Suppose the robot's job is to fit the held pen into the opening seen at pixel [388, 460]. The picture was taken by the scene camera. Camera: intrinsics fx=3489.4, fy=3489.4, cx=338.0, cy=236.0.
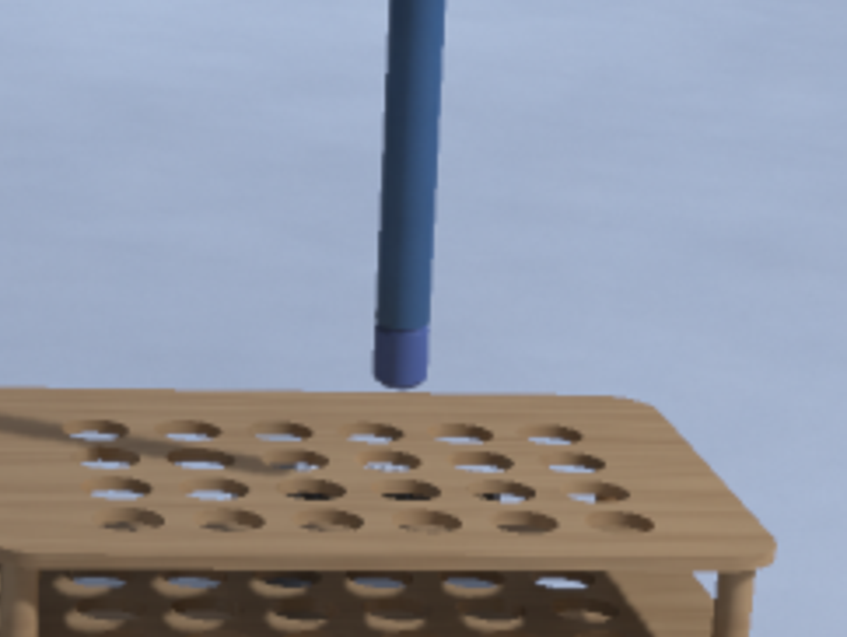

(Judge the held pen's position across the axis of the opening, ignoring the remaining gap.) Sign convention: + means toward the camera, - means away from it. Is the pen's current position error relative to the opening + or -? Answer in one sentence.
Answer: The error is +.
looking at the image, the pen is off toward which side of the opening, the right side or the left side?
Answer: the right side
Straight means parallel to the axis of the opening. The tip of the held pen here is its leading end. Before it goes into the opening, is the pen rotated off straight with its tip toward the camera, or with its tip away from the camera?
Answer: It's rotated with its tip away from the camera.
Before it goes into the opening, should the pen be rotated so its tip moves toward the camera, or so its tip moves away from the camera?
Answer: It should be rotated so its tip moves toward the camera.
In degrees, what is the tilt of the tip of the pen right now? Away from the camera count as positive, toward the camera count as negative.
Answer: +4°
